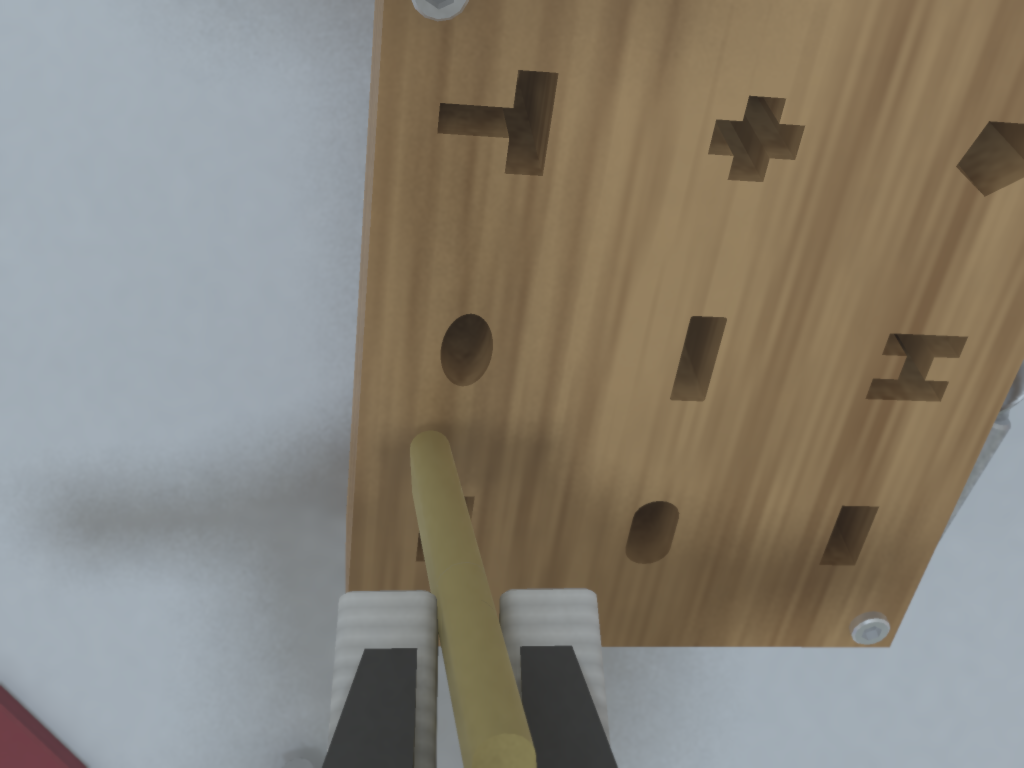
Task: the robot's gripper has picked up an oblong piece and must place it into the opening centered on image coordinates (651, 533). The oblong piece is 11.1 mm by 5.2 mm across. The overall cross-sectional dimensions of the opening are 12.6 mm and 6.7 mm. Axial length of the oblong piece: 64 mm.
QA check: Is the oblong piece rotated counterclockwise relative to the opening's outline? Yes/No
Yes
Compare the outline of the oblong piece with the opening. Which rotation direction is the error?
Counterclockwise
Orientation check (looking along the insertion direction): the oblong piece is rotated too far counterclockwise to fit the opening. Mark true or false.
True
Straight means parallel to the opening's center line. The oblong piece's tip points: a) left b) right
a
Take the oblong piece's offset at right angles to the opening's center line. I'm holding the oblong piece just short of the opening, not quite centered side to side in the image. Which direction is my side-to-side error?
Leftward.
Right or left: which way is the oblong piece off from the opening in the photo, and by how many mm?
Left, 28.2 mm
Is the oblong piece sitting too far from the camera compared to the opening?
No
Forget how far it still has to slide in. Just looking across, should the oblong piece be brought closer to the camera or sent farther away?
farther away
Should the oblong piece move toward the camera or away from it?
away
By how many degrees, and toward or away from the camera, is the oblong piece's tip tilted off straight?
17.1 degrees, away from the camera.
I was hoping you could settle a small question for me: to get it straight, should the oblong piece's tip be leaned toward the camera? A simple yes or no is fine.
Yes
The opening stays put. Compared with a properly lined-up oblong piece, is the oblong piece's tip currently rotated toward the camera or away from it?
The tip is rotated 17.1° away from the camera.
